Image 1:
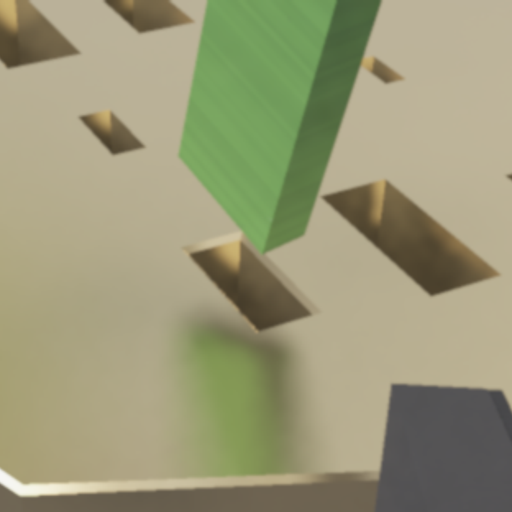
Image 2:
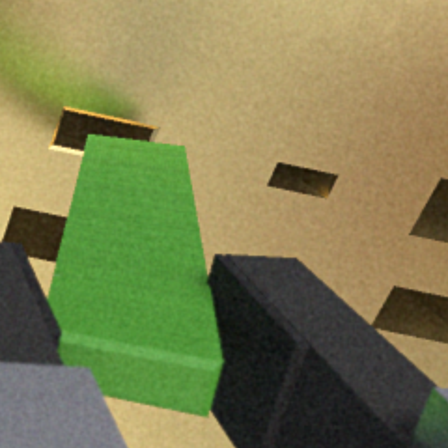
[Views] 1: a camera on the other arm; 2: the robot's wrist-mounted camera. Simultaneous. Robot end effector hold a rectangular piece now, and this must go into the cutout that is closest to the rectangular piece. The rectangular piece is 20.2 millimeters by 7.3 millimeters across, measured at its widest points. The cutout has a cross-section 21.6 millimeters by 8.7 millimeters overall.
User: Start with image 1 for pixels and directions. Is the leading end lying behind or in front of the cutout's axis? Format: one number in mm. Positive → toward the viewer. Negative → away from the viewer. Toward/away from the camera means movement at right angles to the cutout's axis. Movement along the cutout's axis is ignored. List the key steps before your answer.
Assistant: Image 1: leading end at (239, 200), cutout at (249, 278)
Image 2: leading end at (132, 155), cutout at (103, 137)
Let g be the gap along the axis, d the offset away from image 1's camera, and s the offset to the right in image 1
s ≈ -1.9 mm
In image 1 it looks 10.8 mm out along the axis: 0.83 g + 0.56 d = 10.8
In image 2 it looks 7.0 mm out along the axis: 0.4 g + 0.92 d + 0.05 s = 7.0
Solving: g = 11.1 mm, d = 2.9 mm
Final answer: -2.9
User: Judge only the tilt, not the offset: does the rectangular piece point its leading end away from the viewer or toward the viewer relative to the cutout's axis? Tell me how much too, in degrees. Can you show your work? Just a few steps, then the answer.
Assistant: If it were straight, the rectangular piece would be seen about 59° from end-on
It's seen about 44° from end-on
Its rear end leans 59 - 44 = 15° toward the viewer, so its leading end points away from the viewer
Final answer: 15 degrees away
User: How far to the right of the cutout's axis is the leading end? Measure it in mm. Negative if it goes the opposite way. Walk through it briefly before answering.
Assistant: Leading end at (239, 200), cutout at (249, 278)
Gap along the axis ≈ 11.1 mm
Pushed straight in, it lands at (236, 267)
Its miss has a component of 13.2 px to the left
Scale that way ≈ 6.95 px/mm
Offset = 13.2 / 6.95 = 1.9 mm
Final answer: -1.9
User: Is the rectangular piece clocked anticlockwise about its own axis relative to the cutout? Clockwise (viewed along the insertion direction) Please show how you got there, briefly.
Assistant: Across its leading end, its midline runs from (201, 156) to (277, 244)
Matched to the cutout, that would run from (210, 153) to (268, 248)
So it's rolled about 9° anticlockwise
Final answer: Yes
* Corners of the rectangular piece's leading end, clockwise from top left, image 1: (186, 163), (217, 150), (293, 237), (262, 252)
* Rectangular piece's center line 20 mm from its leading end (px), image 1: (267, 89)
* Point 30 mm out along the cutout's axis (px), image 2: (143, 182)
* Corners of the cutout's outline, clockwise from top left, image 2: (65, 110), (155, 129), (141, 164), (53, 146)
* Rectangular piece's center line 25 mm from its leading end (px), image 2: (131, 184)
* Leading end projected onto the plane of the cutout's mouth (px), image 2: (118, 140)
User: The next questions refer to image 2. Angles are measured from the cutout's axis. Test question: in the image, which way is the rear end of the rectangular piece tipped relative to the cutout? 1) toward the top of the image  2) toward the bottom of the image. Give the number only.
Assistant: 1
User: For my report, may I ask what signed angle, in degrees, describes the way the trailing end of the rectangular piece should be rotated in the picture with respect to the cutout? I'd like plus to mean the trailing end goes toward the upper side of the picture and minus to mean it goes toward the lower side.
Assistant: -4°
